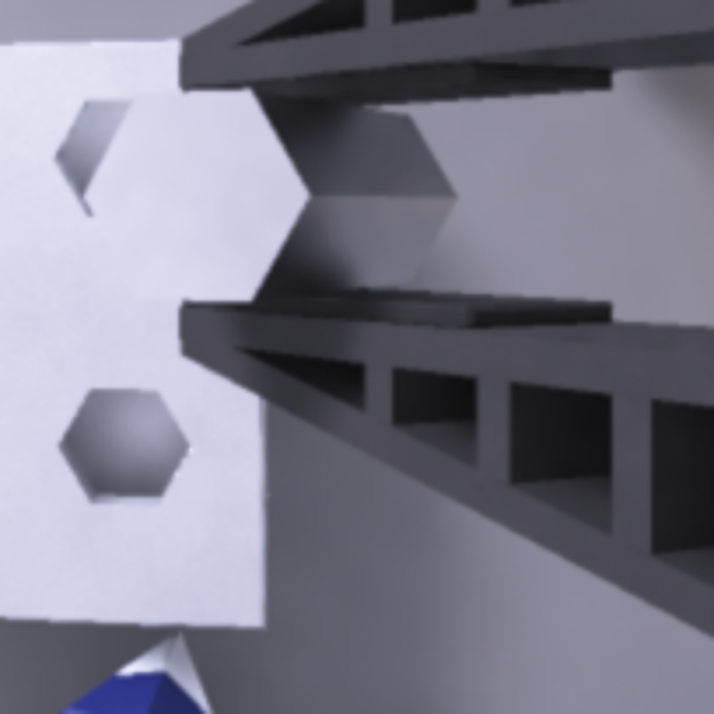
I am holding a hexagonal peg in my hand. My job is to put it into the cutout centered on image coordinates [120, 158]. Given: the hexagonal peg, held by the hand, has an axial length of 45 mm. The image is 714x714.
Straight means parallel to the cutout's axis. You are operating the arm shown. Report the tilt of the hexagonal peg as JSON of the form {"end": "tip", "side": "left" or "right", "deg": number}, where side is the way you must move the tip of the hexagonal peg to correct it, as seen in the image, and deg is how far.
{"end": "tip", "side": "left", "deg": 18}

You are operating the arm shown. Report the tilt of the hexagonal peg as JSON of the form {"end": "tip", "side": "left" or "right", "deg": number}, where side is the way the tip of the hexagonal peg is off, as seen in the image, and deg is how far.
{"end": "tip", "side": "right", "deg": 18}

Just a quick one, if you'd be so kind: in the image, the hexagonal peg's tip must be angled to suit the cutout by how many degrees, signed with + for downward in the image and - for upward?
-3°

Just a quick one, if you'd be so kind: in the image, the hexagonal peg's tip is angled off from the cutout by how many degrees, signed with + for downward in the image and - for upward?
+3°

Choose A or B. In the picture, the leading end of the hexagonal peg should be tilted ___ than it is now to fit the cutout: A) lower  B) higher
B

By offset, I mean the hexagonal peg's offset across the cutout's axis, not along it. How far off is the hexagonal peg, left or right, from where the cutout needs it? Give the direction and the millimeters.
32 mm right

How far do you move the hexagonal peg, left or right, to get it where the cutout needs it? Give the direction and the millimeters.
32 mm left
